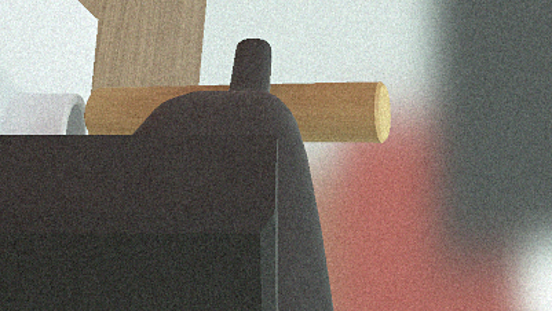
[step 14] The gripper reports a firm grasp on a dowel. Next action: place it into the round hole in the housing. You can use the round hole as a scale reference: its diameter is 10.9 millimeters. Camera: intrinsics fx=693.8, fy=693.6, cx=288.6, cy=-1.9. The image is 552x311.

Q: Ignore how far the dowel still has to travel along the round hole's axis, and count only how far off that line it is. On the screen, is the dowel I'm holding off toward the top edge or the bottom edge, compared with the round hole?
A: top

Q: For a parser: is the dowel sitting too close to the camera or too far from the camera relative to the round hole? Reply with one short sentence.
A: It is too far from the camera.

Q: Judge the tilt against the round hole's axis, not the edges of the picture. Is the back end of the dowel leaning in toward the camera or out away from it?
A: toward

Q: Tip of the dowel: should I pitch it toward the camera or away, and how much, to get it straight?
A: Toward, 19°
